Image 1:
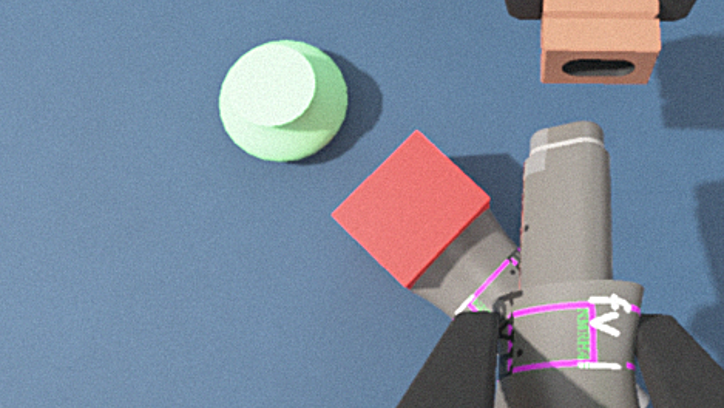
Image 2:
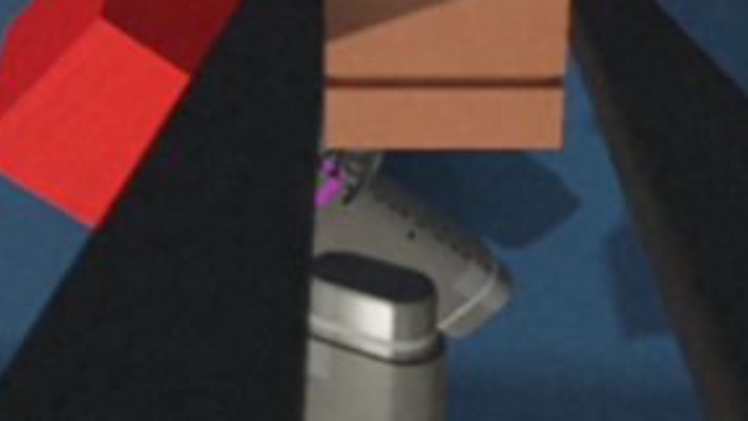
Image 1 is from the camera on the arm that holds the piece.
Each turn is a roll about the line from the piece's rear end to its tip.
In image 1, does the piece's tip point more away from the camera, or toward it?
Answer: away
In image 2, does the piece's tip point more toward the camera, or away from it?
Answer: toward
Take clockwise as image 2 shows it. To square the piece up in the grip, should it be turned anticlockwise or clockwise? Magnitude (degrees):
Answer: anticlockwise, 26°
